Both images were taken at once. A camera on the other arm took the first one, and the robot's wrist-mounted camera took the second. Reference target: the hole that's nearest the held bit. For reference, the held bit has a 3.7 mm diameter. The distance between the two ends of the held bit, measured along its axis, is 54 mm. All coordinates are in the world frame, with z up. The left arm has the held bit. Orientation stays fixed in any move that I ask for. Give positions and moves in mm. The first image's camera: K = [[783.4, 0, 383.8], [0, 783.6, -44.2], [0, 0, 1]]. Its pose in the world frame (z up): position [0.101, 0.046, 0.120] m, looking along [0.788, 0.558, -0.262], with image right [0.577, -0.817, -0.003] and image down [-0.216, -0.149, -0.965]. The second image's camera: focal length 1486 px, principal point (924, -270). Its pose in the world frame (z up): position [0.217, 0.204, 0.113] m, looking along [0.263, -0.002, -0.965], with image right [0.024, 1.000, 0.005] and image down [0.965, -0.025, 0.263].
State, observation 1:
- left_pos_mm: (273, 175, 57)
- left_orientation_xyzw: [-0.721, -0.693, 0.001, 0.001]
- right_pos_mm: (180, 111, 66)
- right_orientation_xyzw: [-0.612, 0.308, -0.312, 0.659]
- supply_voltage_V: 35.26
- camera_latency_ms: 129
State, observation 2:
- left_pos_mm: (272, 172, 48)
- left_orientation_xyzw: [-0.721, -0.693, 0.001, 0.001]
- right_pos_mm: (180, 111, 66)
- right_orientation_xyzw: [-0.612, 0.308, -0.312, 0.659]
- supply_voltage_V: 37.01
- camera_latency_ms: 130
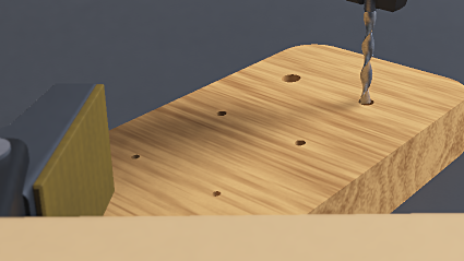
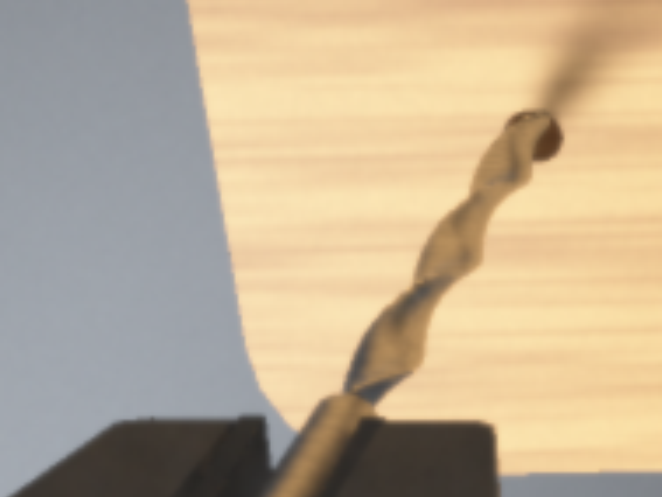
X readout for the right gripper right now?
180
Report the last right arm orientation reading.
[-0.612, 0.308, -0.312, 0.659]
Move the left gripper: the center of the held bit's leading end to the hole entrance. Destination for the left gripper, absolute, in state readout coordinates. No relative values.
(273, 172, 48)
